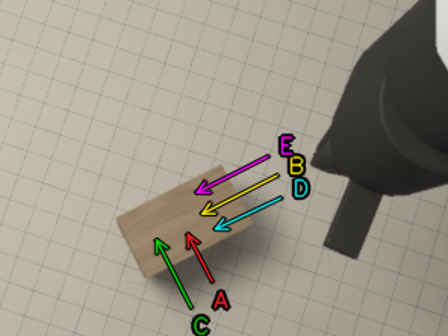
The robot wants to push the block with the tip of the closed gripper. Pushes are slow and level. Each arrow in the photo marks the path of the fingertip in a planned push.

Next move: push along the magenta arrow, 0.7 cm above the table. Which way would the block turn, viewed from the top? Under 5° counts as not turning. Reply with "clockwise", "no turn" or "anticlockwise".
anticlockwise
